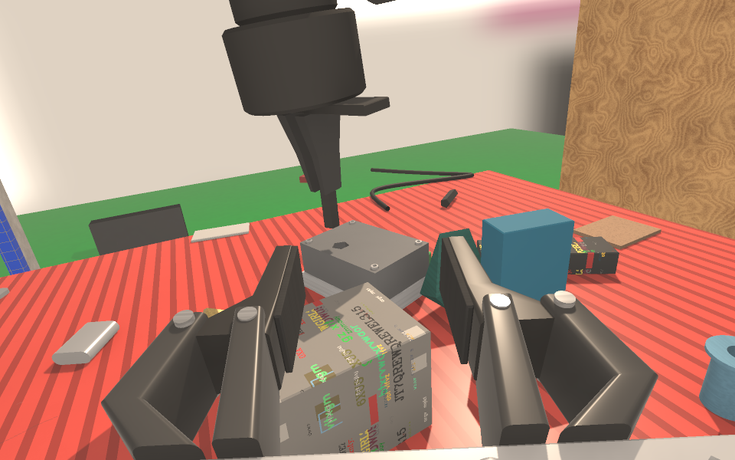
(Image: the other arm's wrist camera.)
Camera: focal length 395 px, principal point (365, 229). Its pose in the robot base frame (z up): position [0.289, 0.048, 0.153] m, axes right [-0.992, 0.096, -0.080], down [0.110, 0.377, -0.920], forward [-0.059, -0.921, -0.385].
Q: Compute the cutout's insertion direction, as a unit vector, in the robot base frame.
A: [0.00, 0.00, -1.00]

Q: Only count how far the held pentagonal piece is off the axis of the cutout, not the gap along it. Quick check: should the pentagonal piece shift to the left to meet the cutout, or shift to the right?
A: It should shift to the right.

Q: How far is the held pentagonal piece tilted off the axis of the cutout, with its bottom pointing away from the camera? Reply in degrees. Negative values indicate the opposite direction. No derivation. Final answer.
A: 0

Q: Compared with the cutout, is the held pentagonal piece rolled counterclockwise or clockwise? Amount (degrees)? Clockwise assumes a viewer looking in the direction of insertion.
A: Can't tell exactly from this view: somewhere between 16° clockwise and 16° counterclockwise. A closer look or another angle would help.

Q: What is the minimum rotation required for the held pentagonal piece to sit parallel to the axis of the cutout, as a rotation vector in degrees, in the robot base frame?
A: [0, 0, 0]

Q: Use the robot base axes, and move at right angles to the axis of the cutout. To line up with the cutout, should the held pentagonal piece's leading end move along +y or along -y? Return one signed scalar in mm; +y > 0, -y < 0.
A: +2
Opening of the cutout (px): (340, 245)
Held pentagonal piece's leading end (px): (332, 226)
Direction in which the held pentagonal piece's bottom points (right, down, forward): [0.08, 0.92, 0.38]
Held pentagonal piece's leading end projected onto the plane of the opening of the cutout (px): (334, 245)
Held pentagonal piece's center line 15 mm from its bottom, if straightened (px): (329, 208)
